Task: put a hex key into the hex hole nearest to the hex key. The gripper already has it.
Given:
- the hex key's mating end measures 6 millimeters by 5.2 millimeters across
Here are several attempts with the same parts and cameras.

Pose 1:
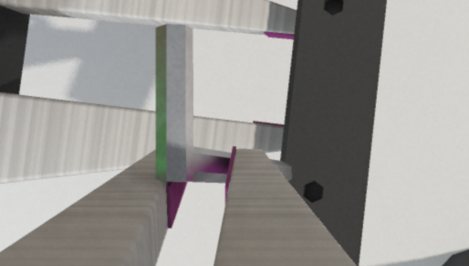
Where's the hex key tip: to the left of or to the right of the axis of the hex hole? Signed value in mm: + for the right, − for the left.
-7
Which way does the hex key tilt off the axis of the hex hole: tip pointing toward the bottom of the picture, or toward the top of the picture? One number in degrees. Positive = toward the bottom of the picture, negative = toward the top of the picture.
4
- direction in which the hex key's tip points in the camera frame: [0.28, 0.12, 0.95]

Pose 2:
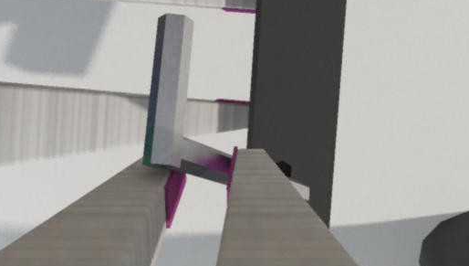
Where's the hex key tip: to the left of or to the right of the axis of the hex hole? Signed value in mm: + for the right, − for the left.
4
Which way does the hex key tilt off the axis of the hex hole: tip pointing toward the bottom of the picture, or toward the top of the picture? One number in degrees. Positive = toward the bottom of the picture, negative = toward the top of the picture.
17
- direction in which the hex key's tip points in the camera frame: [0.39, 0.23, 0.89]

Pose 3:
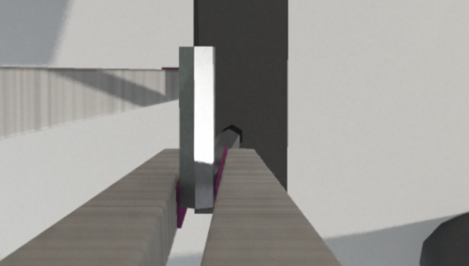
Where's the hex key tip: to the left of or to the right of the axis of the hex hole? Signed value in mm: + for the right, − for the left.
0
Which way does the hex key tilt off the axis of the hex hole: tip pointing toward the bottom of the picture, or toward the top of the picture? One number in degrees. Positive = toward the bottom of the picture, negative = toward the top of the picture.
0
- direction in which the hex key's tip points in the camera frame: [0.01, -0.07, 1.00]

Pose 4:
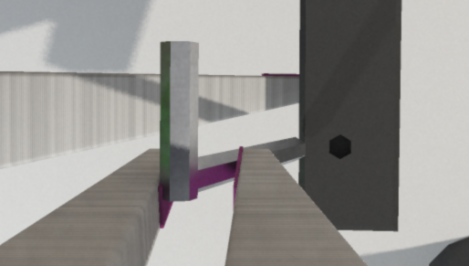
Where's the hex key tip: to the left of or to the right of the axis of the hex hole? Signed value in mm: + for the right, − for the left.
-11
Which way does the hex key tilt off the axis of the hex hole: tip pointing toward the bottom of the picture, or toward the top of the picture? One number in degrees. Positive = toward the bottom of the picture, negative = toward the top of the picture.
2
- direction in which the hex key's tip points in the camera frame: [0.33, -0.03, 0.94]

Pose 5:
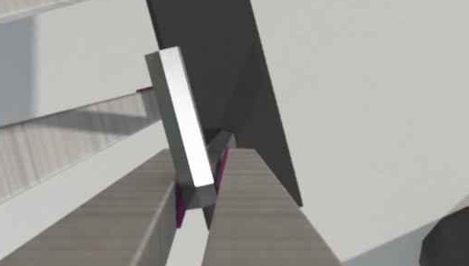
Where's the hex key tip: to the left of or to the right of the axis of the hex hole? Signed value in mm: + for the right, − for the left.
0
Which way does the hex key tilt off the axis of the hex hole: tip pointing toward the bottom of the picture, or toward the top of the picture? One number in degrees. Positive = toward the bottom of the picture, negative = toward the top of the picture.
0
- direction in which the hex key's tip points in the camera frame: [-0.01, -0.07, 1.00]

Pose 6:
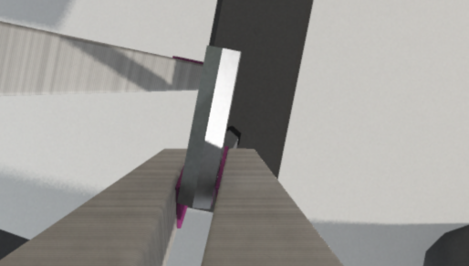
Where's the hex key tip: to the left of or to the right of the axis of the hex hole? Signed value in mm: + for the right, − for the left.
0
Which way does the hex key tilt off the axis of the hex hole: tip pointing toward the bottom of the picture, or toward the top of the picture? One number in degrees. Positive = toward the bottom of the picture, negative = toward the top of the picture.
0
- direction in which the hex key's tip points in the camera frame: [0.00, -0.06, 1.00]

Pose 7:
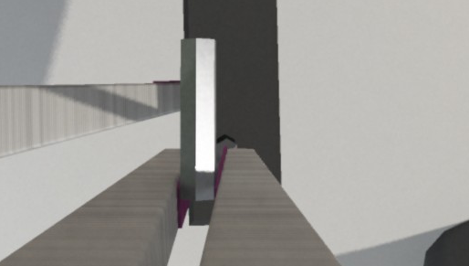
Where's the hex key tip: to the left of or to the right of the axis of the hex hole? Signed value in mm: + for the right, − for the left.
1
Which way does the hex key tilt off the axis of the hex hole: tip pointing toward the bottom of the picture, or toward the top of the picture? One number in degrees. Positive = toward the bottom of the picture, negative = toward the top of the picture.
0
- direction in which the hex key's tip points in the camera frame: [0.00, -0.01, 1.00]

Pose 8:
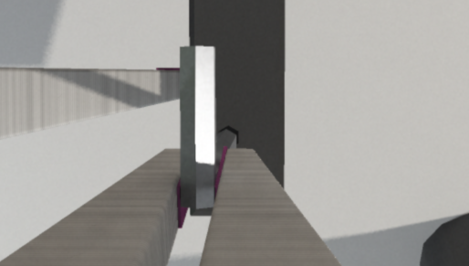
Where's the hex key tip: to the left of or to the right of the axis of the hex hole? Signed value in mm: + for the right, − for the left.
0
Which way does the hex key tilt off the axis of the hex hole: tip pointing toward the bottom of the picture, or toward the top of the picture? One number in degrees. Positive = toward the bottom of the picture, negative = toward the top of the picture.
0
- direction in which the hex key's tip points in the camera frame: [0.00, -0.07, 1.00]
